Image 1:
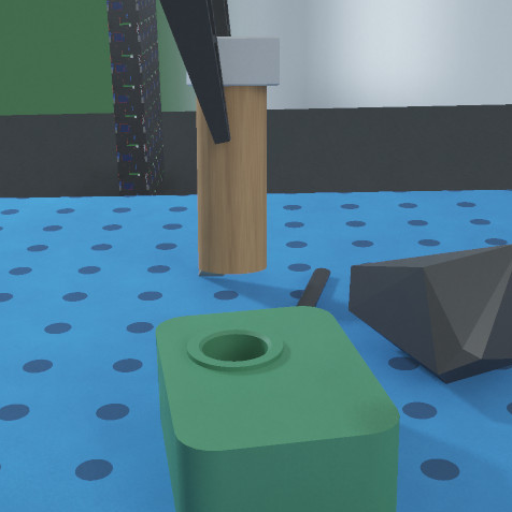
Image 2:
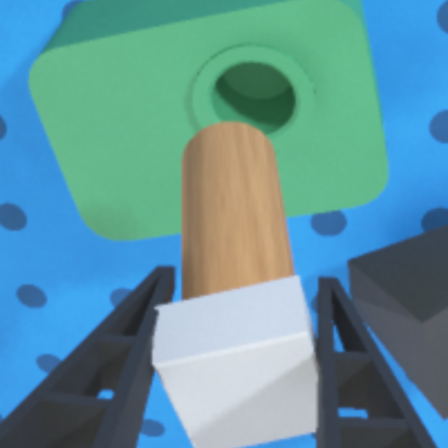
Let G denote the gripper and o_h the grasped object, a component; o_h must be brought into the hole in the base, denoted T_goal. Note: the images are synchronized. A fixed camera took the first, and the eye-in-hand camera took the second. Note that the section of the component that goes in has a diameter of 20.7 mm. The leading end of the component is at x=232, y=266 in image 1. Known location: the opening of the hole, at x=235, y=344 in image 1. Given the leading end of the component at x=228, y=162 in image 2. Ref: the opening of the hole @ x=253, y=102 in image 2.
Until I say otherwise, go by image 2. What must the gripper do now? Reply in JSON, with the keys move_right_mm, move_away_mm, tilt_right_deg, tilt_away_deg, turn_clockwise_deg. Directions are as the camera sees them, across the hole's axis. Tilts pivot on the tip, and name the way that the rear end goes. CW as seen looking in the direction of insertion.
{"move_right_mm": 3.2, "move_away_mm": -0.6, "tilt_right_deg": -8, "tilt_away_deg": 1, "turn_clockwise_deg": 0}
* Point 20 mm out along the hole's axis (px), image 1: x=233, y=286
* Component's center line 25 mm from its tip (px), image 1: x=232, y=184
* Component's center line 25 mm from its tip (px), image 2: x=234, y=232
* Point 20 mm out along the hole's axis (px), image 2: x=246, y=144
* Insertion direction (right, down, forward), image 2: [0.03, -0.52, 0.85]
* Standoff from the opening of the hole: 28 mm
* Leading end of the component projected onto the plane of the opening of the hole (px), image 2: x=239, y=102
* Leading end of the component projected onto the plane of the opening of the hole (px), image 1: x=234, y=349
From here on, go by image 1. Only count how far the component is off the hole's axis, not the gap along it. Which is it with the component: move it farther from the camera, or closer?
Move it farther from the camera, 3 mm.
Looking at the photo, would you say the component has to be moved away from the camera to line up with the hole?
Yes
